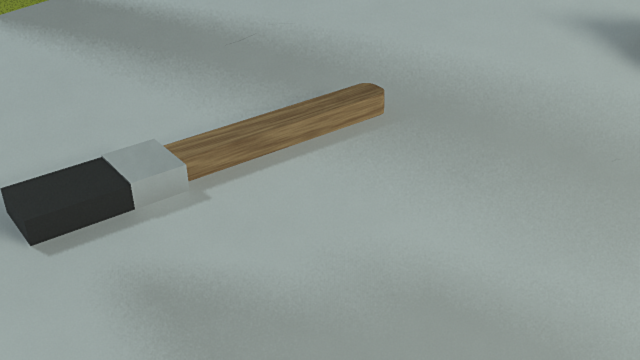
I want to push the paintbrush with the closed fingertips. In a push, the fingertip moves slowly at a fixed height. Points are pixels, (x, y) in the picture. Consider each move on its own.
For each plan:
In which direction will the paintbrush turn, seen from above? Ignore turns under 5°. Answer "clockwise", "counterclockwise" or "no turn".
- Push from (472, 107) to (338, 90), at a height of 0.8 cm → counterclockwise
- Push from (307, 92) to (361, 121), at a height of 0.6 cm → clockwise
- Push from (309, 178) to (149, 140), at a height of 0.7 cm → counterclockwise
